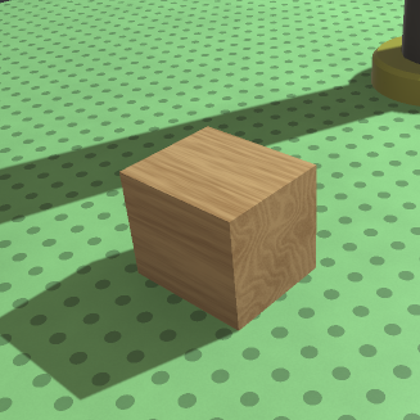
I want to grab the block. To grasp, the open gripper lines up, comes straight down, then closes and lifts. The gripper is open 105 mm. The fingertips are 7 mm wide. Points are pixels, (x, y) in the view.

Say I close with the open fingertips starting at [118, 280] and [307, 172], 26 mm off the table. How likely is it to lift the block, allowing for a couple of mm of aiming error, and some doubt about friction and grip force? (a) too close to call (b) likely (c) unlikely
b
